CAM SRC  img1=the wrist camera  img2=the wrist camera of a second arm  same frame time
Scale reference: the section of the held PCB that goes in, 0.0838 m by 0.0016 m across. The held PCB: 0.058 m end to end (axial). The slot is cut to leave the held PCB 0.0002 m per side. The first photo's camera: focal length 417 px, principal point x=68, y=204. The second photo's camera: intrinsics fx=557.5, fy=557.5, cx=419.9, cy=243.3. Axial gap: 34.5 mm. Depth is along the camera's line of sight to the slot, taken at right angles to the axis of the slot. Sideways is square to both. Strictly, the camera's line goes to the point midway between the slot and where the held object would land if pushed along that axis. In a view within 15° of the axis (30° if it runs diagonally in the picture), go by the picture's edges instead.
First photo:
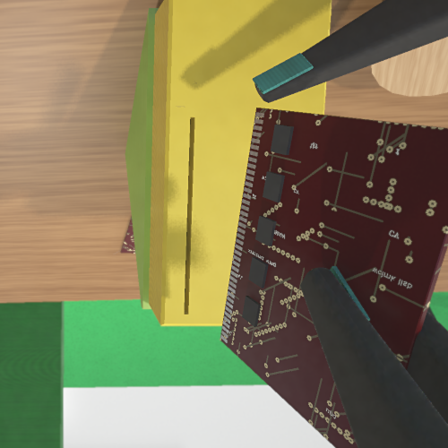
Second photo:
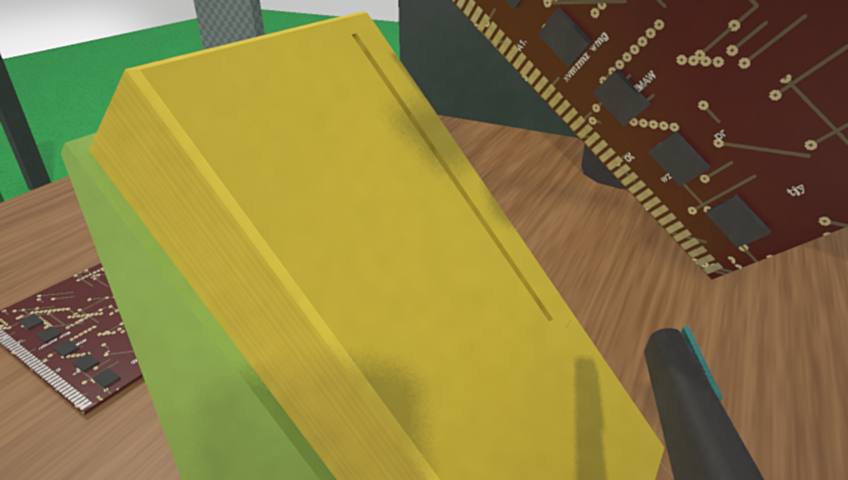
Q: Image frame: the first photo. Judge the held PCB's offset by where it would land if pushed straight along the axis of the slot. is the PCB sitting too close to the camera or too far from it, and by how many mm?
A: too far from the camera, 6 mm
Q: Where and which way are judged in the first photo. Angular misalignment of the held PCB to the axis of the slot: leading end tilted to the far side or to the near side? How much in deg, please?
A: 20° to the near side
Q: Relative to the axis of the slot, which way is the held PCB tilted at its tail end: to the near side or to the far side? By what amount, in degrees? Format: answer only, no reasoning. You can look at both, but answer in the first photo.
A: 20° to the far side
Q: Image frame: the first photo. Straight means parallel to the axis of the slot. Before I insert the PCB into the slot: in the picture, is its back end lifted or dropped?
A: Dropped
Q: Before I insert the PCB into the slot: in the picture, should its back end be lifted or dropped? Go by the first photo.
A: Lifted
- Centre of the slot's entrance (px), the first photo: x=189, y=218
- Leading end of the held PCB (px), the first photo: x=238, y=233
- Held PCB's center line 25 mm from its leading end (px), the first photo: x=296, y=264
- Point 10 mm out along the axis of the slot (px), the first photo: x=196, y=221
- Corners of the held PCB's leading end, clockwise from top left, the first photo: x=254, y=114, x=259, y=114, x=223, y=334, x=220, y=335
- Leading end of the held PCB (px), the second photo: x=559, y=113
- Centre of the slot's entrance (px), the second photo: x=455, y=181
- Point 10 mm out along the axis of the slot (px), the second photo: x=484, y=162
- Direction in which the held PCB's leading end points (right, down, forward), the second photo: [-0.32, 0.36, 0.87]
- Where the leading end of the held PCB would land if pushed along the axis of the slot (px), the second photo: x=441, y=191
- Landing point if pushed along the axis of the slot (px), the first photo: x=205, y=218
